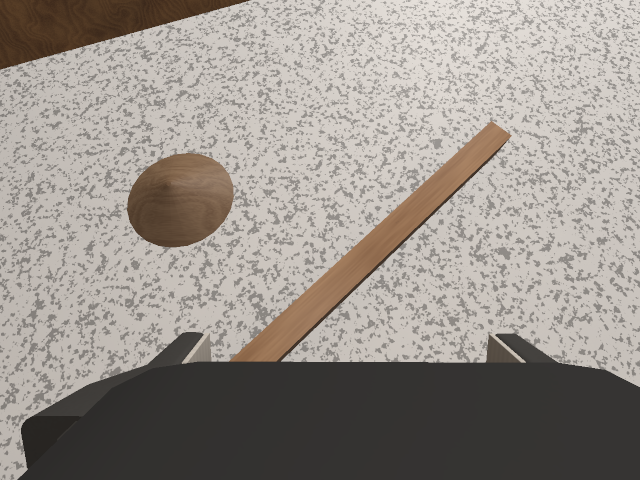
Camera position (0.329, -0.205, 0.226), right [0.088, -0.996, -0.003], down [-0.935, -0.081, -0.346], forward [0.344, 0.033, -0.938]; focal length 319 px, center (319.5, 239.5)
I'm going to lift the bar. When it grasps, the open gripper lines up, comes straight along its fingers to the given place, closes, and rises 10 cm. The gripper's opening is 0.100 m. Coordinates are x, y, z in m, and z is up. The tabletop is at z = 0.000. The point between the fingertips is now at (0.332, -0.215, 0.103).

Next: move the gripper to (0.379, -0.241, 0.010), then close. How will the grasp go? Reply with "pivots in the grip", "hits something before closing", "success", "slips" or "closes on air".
hits something before closing
